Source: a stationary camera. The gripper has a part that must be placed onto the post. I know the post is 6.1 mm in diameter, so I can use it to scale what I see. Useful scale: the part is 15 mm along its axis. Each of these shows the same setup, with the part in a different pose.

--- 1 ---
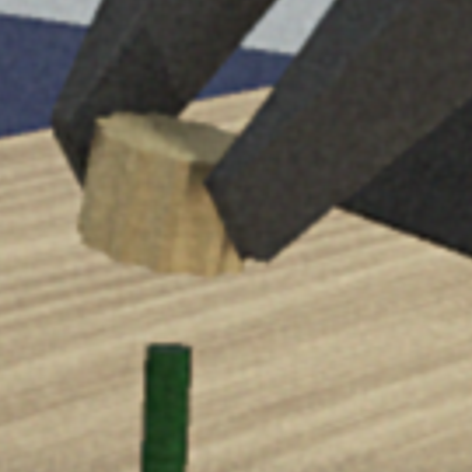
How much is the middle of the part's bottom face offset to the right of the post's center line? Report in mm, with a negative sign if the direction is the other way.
-1.4
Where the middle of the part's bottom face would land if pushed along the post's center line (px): (157, 350)
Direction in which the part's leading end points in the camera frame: [-0.19, 0.95, 0.23]

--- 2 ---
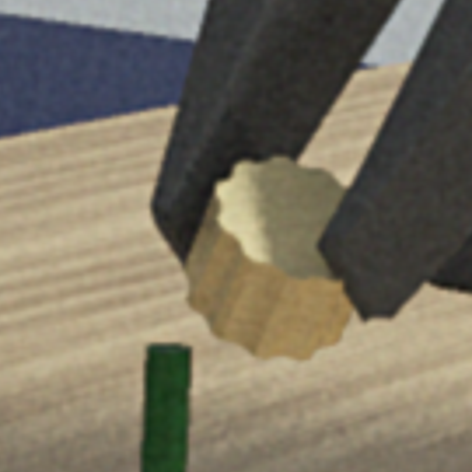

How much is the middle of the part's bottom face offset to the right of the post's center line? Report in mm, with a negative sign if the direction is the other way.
+11.9
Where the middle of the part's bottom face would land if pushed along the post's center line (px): (262, 347)
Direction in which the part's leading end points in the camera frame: [-0.31, 0.71, 0.63]

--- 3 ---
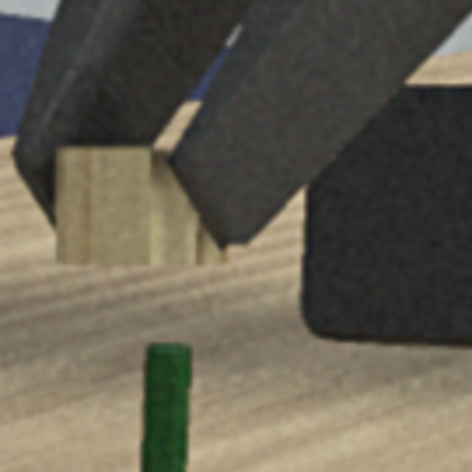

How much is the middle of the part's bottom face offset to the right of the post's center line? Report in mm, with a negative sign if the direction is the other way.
-3.7
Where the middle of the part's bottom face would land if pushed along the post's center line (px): (139, 343)
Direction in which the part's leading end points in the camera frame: [0.00, 1.00, 0.00]

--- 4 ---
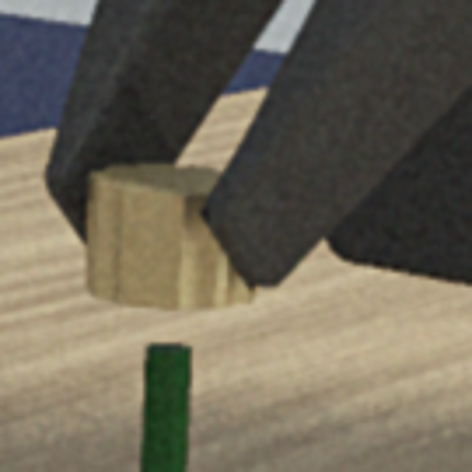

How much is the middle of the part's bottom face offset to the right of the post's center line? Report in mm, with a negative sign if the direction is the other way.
0.0
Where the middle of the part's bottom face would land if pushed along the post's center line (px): (168, 347)
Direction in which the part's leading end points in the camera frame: [-0.05, 0.98, 0.17]

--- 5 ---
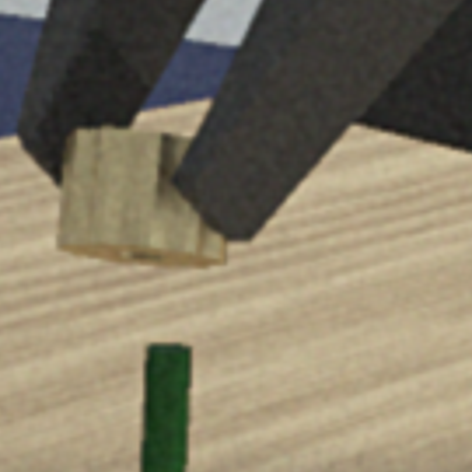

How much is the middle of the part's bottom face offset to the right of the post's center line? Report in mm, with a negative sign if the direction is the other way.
-4.0
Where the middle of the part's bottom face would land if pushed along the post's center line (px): (137, 340)
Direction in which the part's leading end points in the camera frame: [-0.09, 0.99, -0.15]

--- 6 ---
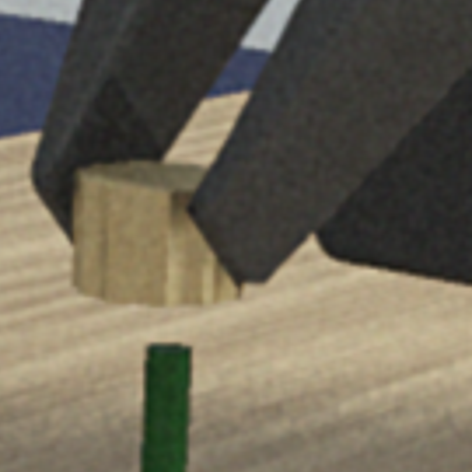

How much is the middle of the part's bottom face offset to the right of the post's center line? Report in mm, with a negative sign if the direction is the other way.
-1.6
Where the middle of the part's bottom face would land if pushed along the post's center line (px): (156, 350)
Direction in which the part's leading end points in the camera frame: [-0.04, 0.99, 0.17]
